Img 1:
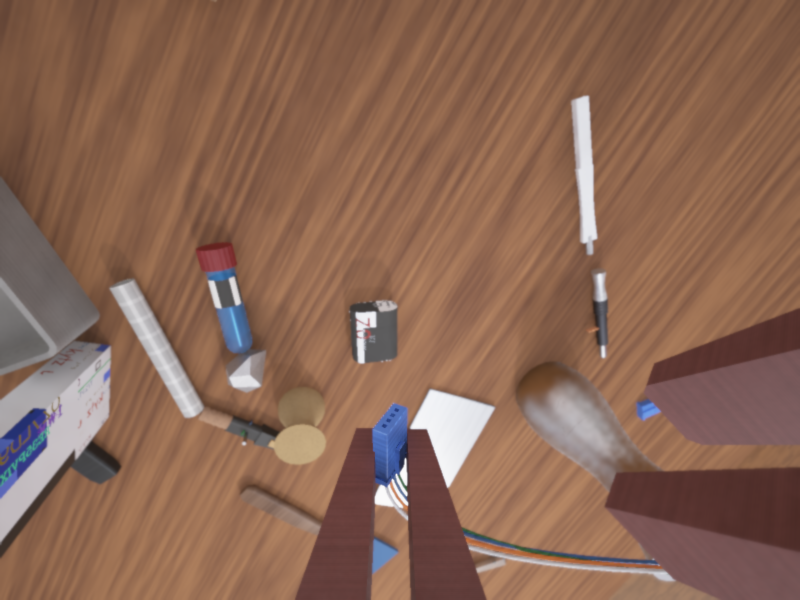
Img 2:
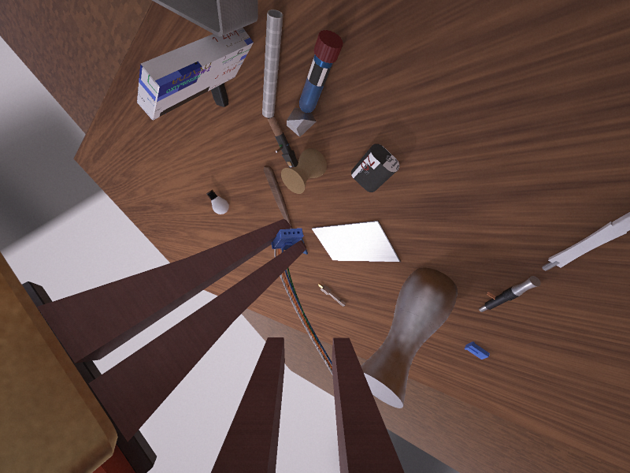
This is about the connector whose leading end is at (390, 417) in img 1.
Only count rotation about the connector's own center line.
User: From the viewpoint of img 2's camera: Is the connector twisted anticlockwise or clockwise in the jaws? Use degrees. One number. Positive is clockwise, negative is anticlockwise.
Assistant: 28
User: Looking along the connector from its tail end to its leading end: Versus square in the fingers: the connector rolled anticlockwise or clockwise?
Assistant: anticlockwise
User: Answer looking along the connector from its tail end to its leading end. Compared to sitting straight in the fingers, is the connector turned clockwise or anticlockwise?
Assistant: anticlockwise
